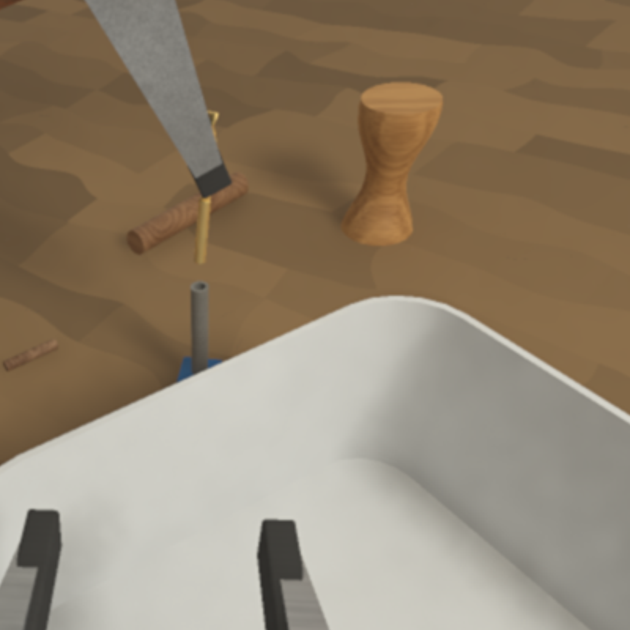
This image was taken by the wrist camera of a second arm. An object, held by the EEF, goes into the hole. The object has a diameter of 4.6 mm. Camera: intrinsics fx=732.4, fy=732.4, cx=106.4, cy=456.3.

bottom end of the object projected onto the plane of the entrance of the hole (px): (199, 286)
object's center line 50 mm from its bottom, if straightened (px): (199, 138)
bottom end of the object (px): (199, 262)
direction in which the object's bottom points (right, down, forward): [0.00, 0.76, 0.65]
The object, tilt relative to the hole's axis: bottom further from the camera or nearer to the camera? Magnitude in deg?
nearer, 6.8°
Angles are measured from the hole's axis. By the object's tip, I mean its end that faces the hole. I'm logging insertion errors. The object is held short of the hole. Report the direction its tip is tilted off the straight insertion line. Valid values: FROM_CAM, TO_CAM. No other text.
TO_CAM
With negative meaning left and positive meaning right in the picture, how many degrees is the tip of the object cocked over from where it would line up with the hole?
-4.6°
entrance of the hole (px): (199, 286)
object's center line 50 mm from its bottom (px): (210, 132)
